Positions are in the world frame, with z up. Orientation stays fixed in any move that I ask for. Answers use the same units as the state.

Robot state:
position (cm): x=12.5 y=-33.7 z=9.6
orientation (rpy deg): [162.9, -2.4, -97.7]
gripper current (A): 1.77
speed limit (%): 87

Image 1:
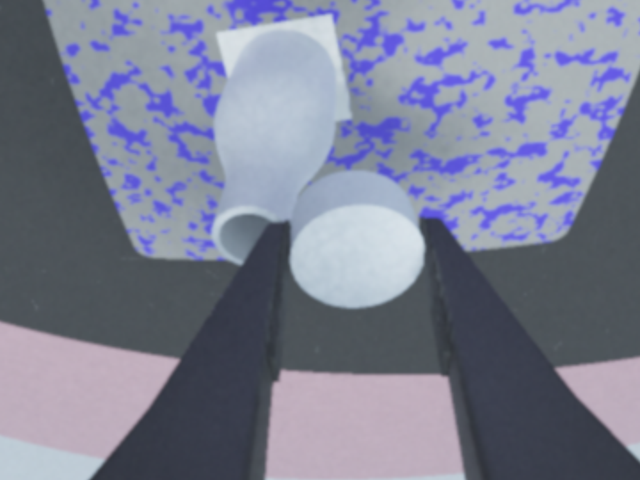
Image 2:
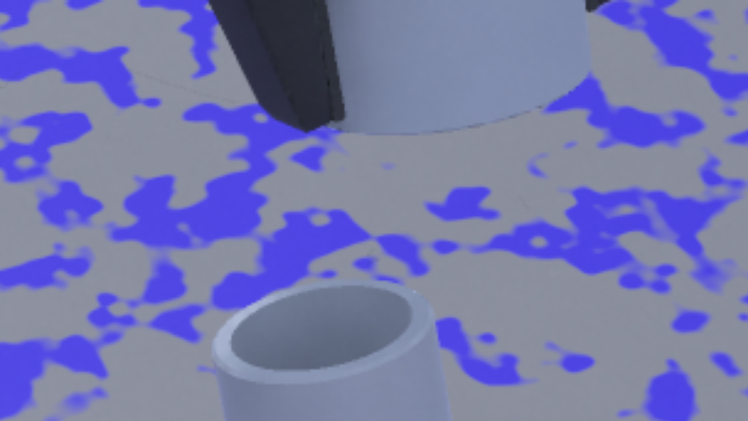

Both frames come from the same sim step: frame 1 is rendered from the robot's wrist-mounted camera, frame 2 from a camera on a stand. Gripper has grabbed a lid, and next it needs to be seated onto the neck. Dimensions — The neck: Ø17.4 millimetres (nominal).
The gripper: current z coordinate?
9.6
